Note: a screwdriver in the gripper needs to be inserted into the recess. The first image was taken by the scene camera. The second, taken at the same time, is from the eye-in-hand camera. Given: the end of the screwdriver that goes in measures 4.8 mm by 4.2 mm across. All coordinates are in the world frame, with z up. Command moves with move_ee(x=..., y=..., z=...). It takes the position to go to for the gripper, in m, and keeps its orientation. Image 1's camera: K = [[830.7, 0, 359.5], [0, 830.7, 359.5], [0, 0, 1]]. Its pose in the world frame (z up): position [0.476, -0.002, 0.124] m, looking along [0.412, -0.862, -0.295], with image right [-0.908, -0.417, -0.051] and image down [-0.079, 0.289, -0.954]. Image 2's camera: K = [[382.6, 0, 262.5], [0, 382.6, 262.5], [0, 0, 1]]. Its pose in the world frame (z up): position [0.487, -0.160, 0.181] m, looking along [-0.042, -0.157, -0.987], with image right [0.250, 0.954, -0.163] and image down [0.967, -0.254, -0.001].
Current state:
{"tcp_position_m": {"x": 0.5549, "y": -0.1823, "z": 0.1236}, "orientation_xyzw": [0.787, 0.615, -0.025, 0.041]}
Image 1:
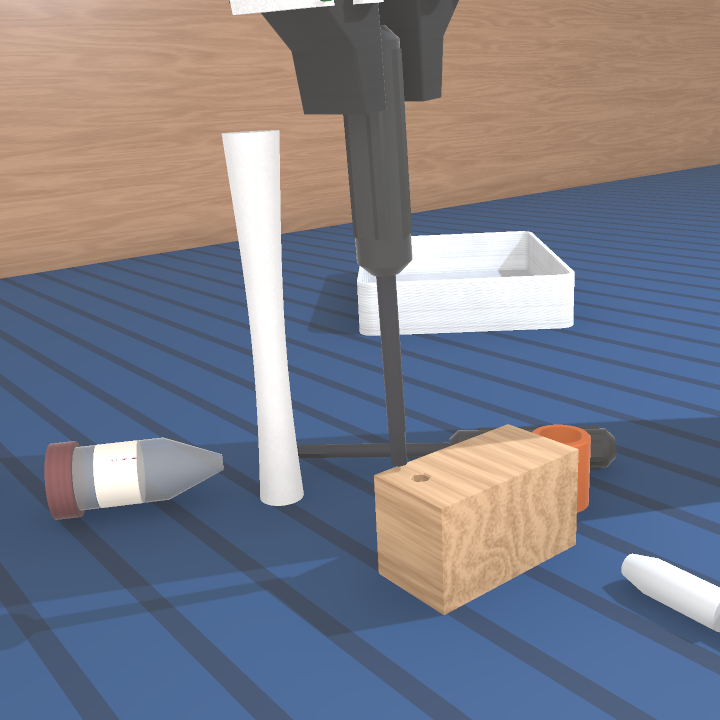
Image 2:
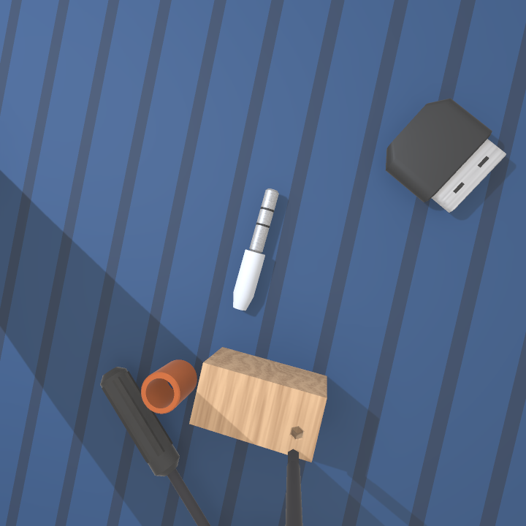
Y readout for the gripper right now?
-0.1823

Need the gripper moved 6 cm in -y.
move_ee(x=0.5549, y=-0.2423, z=0.1236)

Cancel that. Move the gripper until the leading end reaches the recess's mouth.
move_ee(x=0.5477, y=-0.1790, z=0.1220)
